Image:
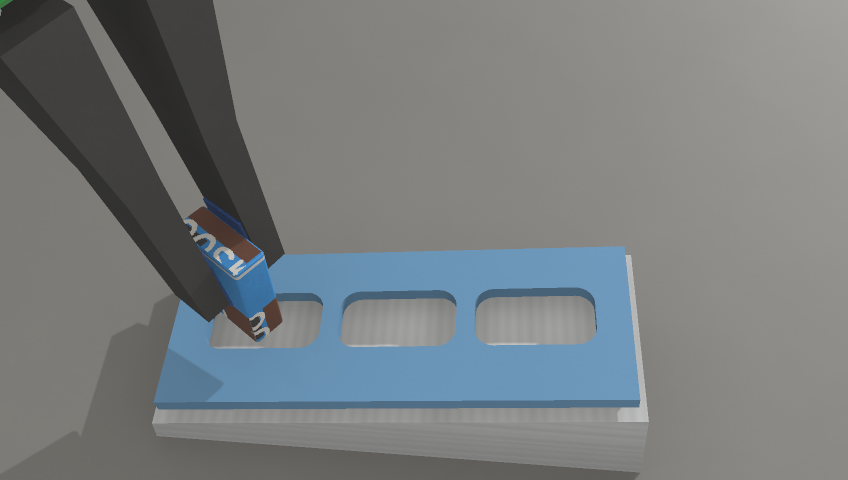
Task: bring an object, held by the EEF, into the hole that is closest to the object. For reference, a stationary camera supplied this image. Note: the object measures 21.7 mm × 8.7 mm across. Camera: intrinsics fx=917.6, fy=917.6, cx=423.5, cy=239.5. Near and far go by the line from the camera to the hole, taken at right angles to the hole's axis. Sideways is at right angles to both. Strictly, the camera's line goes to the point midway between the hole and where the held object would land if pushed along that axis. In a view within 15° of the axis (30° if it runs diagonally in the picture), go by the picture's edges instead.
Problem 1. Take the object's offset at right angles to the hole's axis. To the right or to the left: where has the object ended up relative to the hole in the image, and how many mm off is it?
To the left, 3.7 mm
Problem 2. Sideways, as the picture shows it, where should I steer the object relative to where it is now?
Further right
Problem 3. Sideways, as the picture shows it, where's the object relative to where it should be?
Too far left
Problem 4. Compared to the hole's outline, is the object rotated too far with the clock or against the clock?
with
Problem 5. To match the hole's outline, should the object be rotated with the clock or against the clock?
against
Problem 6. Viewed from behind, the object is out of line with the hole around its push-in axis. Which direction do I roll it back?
Counterclockwise
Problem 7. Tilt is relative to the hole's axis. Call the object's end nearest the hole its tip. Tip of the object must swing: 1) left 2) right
2
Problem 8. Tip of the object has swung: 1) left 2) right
1
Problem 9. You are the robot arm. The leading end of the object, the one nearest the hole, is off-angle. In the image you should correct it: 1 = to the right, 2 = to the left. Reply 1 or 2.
1
